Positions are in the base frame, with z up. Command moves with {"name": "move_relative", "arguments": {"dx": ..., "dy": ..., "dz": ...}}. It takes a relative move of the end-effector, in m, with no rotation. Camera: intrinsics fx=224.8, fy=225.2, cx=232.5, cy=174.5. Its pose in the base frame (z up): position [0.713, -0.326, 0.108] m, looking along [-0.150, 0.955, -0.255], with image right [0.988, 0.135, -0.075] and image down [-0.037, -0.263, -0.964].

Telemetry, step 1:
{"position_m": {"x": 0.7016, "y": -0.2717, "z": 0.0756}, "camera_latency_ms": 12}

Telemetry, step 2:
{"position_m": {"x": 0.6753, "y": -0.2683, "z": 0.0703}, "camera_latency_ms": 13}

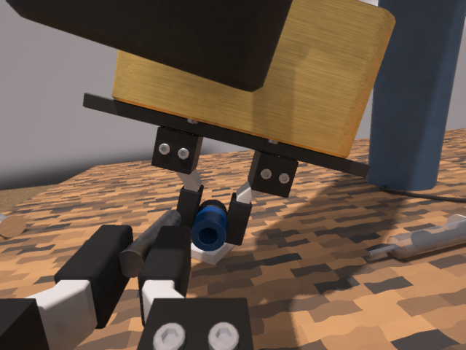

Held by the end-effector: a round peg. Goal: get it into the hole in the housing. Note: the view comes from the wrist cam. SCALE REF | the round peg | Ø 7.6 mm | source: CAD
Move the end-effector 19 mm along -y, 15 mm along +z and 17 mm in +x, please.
{"name": "move_relative", "arguments": {"dx": 0.0170, "dy": -0.0190, "dz": 0.0150}}

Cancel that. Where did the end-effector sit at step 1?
{"x": 0.7016, "y": -0.2717, "z": 0.0756}
